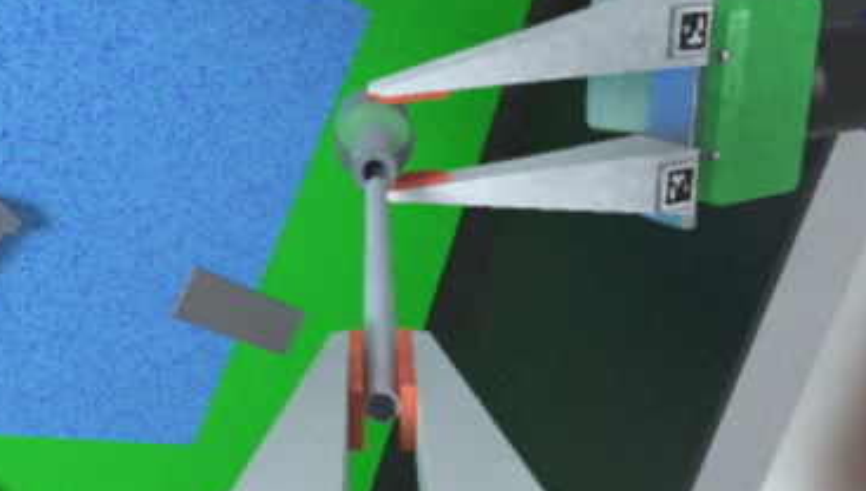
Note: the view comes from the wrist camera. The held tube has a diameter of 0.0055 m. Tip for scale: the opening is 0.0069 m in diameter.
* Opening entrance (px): (374, 172)
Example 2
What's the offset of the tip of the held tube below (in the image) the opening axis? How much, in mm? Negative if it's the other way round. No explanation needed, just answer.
4
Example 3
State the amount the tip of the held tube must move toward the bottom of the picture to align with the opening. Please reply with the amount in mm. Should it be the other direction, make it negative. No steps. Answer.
-4
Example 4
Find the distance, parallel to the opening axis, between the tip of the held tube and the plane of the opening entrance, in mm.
Can't tell exactly from nearly end-on: roughly 0 to 25 mm. A side view would help.
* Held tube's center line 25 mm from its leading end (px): (376, 214)
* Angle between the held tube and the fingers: 0.6°
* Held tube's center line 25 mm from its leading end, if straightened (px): (377, 213)
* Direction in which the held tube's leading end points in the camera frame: [0.01, -0.36, 0.93]
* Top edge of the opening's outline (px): (374, 159)
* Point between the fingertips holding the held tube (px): (380, 357)
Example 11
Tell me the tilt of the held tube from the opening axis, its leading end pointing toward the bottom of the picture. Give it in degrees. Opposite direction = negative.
-0.5
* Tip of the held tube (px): (376, 187)
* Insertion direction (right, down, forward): [0.00, -0.35, 0.94]
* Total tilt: 0.5°
